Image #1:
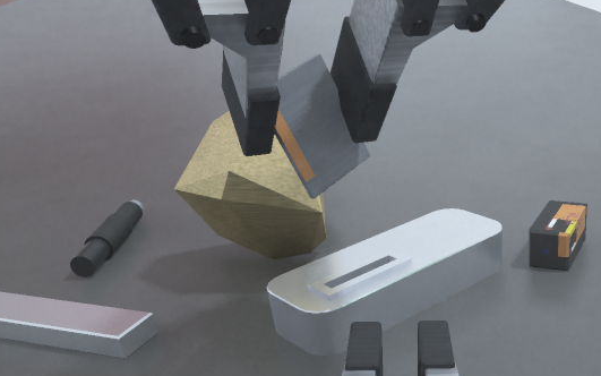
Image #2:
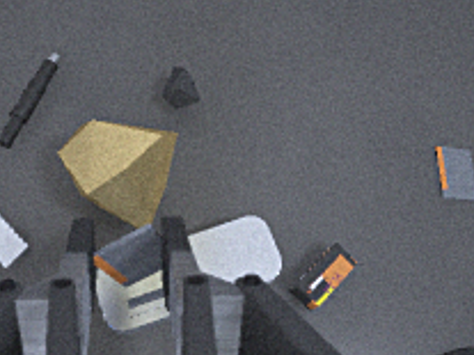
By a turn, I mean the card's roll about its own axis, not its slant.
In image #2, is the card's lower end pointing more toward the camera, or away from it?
away

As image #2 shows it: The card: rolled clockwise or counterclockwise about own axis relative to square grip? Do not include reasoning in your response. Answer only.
counterclockwise
